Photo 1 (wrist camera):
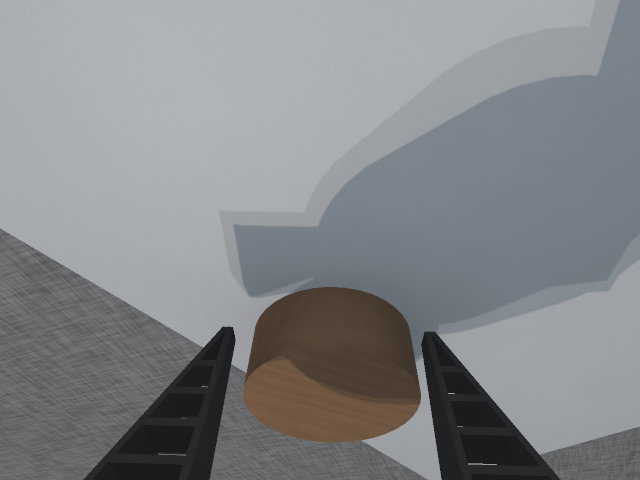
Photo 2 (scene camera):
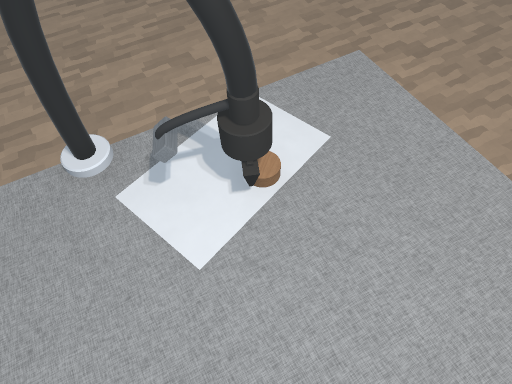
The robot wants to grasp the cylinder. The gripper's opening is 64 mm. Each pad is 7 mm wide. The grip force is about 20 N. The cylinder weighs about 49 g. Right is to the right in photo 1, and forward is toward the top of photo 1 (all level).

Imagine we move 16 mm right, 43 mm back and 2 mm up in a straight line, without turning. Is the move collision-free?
No
